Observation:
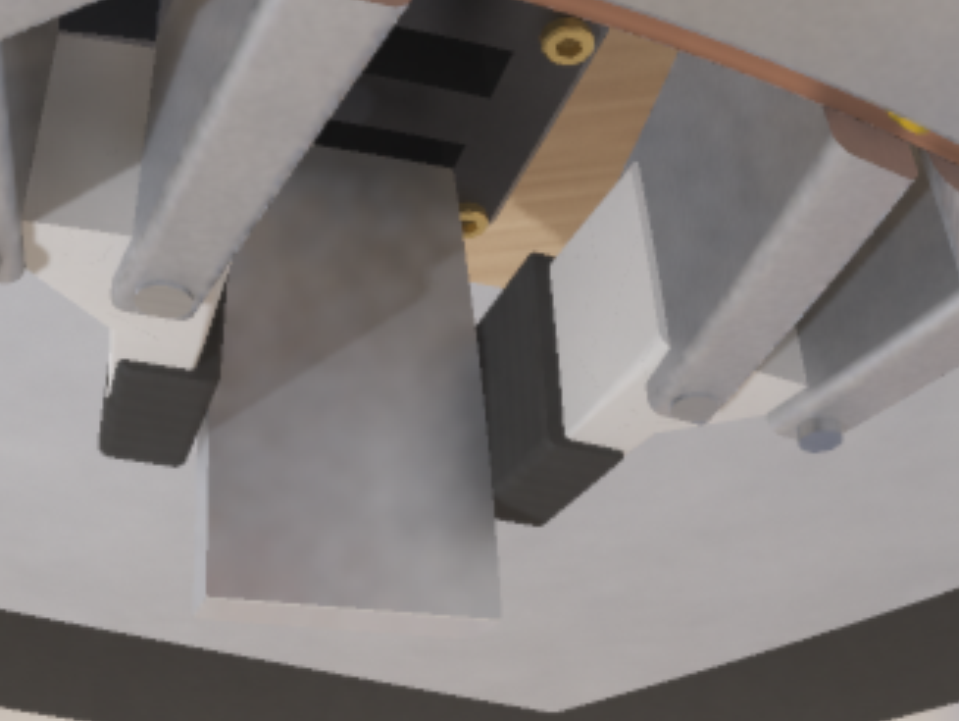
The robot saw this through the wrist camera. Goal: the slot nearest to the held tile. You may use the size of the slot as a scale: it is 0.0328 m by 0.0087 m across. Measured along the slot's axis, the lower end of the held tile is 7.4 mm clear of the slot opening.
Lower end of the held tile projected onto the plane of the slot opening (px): [325, 121]
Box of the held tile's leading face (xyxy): [199, 129, 452, 200]
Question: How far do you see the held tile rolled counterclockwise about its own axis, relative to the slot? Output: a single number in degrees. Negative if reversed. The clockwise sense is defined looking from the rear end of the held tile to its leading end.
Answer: -1.6
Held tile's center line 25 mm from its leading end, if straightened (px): [331, 333]
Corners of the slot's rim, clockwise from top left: [220, 102], [466, 144], [445, 184], [209, 146]
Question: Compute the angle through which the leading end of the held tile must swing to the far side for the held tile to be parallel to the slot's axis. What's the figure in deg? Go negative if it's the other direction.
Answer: 0.6
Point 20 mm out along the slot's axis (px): [343, 265]
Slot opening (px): [338, 143]
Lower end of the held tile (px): [327, 164]
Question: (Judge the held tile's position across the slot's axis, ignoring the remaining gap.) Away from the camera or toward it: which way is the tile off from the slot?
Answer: toward
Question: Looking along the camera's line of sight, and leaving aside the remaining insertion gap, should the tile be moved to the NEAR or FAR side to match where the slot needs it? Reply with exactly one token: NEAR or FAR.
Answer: FAR
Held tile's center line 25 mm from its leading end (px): [338, 334]
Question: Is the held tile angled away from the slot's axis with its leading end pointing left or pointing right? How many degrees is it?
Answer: Left, 1.9°
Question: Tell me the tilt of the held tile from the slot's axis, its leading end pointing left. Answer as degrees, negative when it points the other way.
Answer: 1.9
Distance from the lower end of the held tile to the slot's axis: 5 mm
